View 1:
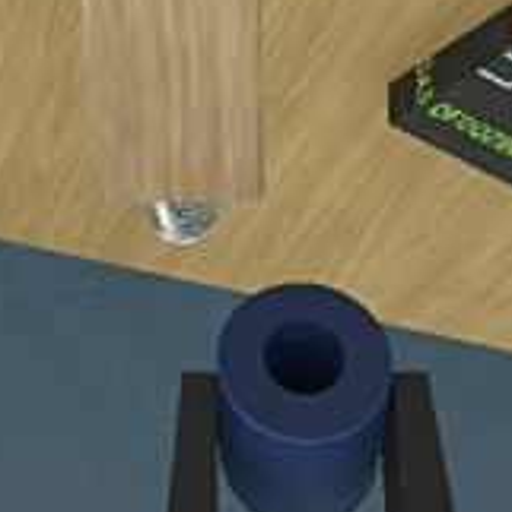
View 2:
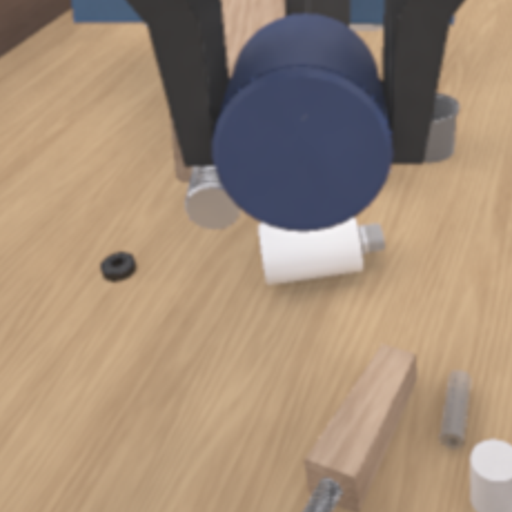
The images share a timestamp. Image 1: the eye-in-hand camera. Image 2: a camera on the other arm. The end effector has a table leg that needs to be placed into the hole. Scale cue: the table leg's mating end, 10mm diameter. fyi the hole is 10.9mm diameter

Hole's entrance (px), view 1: (304,356)
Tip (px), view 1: (183,214)
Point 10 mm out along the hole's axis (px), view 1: (306,315)
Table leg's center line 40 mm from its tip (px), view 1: (176,55)
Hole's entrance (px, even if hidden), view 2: (305,85)
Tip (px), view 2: (212,208)
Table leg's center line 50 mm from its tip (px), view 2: (240,74)
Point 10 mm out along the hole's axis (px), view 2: (306,64)
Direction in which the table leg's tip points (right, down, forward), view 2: [-0.03, 0.54, -0.84]
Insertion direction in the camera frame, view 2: [-0.02, 0.42, -0.91]
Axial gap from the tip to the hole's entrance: 0.8 mm
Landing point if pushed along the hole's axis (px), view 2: (211,211)
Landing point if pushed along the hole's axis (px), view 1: (183,217)
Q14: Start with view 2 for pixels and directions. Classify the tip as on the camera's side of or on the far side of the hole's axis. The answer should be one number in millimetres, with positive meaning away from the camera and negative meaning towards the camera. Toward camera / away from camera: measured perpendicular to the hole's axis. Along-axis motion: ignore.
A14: +25.5
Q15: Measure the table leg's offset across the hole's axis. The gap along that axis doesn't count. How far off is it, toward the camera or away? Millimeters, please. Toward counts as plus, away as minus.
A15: -25.5 mm
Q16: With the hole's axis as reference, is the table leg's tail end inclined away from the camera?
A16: No
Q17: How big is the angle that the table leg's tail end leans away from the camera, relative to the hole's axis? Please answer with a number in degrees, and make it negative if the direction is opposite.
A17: -7.8
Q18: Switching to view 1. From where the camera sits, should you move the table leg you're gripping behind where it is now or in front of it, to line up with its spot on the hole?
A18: In front
